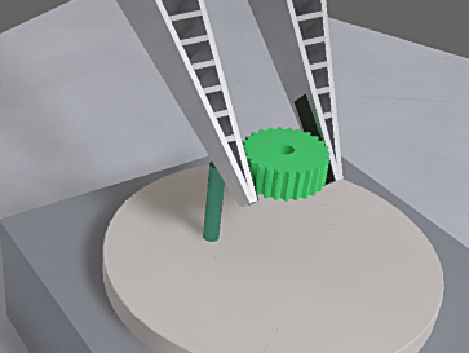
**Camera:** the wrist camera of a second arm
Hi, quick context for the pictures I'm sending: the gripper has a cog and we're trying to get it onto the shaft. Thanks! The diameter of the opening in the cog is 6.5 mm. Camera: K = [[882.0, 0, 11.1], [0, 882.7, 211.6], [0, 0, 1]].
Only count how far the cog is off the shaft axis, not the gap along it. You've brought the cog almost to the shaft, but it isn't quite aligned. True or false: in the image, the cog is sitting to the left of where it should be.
False

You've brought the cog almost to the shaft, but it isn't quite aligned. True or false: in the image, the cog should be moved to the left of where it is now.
True

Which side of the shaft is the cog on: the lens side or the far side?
the lens side

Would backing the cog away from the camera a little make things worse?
No

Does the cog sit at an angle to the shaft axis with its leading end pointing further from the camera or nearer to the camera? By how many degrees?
0°

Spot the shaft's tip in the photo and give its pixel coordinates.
(218,164)

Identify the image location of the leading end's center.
(280,176)

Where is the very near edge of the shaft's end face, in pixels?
(217,169)

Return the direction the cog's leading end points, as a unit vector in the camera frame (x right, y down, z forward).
[0.06, 0.80, 0.60]

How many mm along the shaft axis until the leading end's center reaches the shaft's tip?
0 mm

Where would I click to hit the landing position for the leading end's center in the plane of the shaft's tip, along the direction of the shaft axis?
(280,177)
